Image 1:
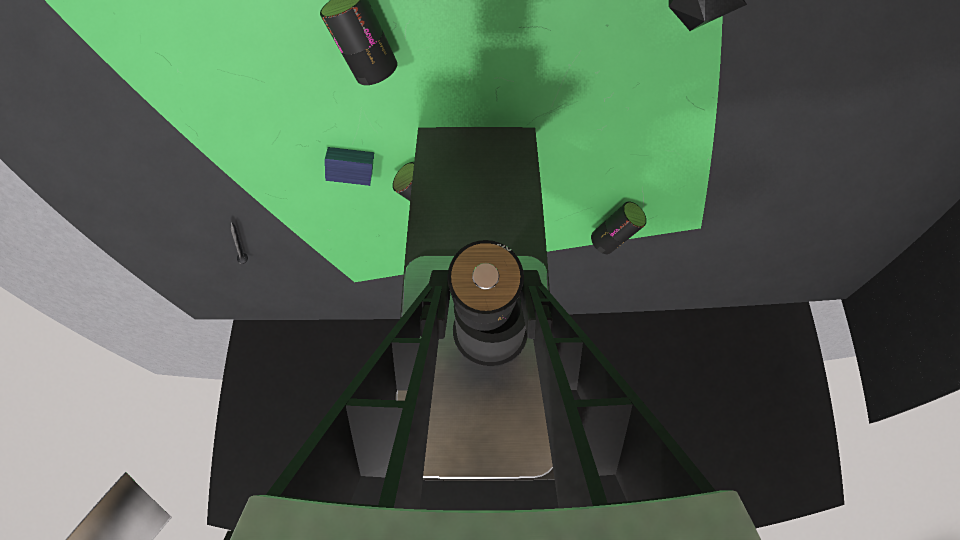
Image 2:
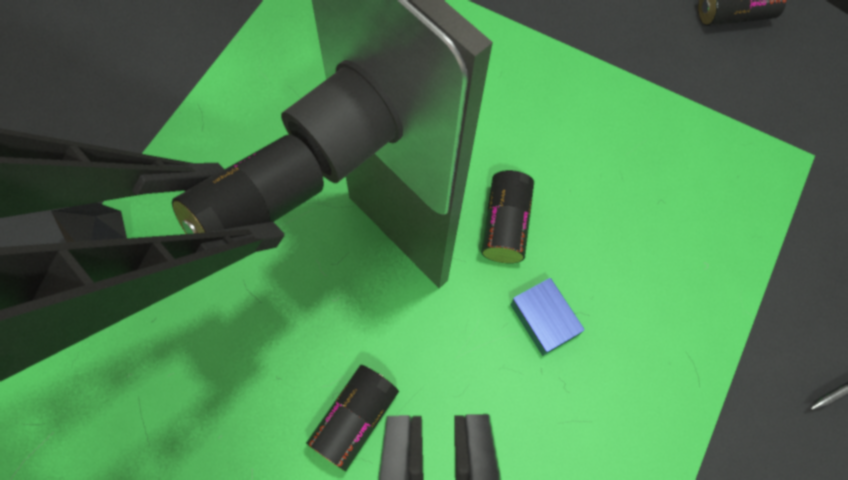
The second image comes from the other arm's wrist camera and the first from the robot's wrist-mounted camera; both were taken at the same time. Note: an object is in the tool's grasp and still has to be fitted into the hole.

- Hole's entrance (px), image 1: (492, 306)
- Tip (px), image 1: (484, 301)
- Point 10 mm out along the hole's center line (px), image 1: (492, 297)
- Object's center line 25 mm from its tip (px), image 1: (484, 290)
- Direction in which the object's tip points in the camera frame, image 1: [0.00, 0.22, 0.97]
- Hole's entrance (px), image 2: (309, 148)
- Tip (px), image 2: (302, 163)
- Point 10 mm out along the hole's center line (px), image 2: (290, 163)
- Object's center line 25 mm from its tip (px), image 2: (250, 195)
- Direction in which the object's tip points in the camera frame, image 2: [0.70, -0.52, 0.49]
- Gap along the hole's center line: 6.4 mm
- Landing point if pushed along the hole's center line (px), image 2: (315, 154)
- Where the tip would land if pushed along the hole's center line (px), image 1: (484, 307)
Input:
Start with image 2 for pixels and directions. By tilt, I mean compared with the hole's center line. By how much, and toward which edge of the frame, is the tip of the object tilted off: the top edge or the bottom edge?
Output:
6° toward the bottom edge
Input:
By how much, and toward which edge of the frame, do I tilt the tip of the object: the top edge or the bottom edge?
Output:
6° toward the top edge
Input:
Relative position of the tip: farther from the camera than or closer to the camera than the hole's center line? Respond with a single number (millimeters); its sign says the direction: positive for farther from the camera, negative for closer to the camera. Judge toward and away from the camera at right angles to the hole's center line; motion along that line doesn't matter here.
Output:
-2.0
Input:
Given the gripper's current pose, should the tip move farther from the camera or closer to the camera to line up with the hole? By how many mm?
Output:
2.0 mm farther
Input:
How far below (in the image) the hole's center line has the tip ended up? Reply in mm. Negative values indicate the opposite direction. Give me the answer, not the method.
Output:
+3.1
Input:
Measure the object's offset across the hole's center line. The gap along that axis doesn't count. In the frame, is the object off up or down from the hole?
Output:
down
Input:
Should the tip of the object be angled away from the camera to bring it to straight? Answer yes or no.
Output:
no
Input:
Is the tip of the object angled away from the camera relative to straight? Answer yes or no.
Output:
yes
